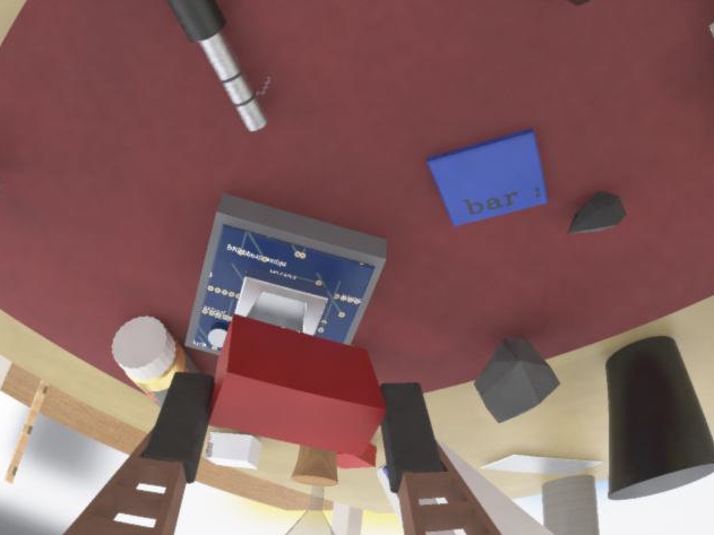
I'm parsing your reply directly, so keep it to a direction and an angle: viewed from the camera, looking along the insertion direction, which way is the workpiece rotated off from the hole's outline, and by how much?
clockwise 3°
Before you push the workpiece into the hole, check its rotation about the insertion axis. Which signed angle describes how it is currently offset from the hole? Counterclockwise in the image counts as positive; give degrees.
-3°
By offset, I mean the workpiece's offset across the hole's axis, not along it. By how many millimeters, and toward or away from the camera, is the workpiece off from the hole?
2.4 mm away from the camera.
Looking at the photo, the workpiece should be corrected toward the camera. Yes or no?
Yes
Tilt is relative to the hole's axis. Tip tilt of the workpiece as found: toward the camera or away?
As found, the tip is tilted 5° away from the camera.
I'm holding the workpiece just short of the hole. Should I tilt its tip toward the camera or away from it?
Toward the camera.
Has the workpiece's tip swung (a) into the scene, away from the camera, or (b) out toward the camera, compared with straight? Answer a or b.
a
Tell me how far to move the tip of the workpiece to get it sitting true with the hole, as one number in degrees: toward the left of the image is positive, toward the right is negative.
-4°
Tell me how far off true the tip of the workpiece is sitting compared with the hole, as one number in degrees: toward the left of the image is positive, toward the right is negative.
4°
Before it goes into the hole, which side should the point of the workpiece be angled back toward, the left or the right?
It should be angled back toward the right.
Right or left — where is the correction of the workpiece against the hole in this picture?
Left
